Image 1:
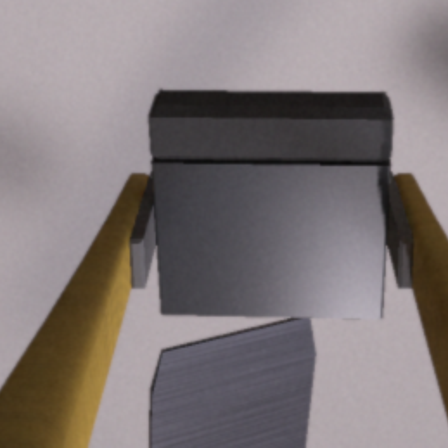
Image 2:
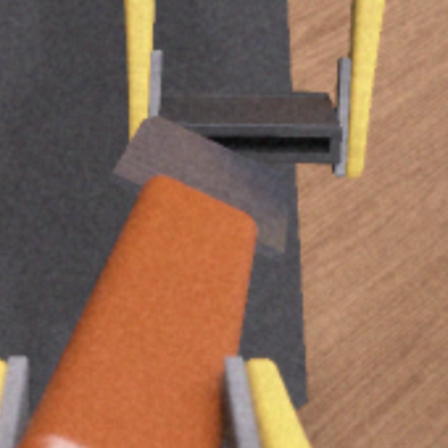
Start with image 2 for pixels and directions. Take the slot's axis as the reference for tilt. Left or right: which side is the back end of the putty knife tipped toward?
Left
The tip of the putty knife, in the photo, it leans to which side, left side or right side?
right
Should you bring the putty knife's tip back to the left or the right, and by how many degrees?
The left, 4°
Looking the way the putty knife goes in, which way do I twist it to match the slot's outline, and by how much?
Counterclockwise, 24°
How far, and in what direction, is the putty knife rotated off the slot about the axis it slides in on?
24 degrees clockwise
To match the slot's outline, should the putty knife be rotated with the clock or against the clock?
against
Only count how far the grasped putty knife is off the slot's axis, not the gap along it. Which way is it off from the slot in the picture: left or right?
Left
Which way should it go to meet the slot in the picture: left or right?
Right
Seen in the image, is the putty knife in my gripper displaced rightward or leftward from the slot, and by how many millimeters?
Leftward, 5.3 mm
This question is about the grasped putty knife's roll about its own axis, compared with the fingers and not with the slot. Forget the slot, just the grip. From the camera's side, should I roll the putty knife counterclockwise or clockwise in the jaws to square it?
counterclockwise
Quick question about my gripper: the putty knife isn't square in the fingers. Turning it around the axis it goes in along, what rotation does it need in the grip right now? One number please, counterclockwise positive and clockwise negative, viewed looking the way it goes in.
24°
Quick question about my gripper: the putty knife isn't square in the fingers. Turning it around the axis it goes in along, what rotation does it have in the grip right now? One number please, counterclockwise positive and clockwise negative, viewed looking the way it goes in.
-24°
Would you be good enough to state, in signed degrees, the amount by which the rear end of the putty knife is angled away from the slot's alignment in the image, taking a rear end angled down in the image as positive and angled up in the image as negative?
+2°
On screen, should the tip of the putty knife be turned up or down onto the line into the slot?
down
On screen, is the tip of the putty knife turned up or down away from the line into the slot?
up
